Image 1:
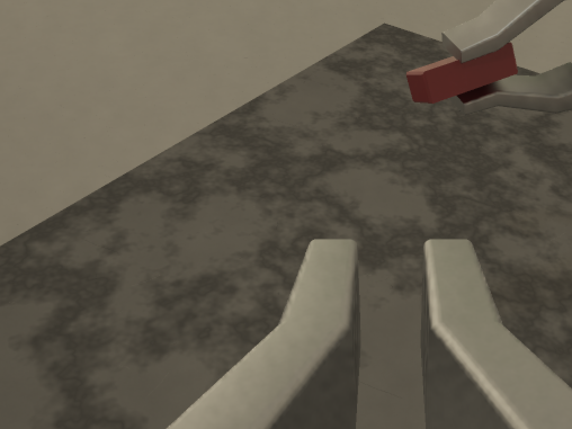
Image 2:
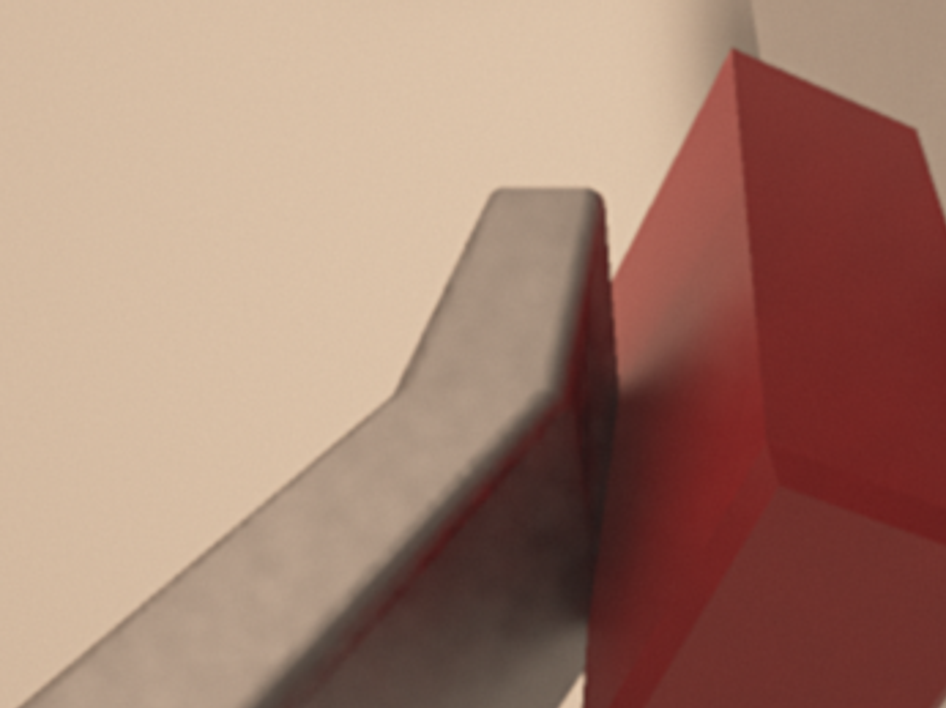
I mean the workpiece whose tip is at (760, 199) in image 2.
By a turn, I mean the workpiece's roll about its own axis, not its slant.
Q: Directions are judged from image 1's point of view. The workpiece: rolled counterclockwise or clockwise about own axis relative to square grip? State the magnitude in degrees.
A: 27° counterclockwise
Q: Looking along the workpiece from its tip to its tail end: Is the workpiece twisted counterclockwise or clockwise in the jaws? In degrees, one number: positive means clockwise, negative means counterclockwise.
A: -27
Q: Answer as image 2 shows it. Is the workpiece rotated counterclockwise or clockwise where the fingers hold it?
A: clockwise
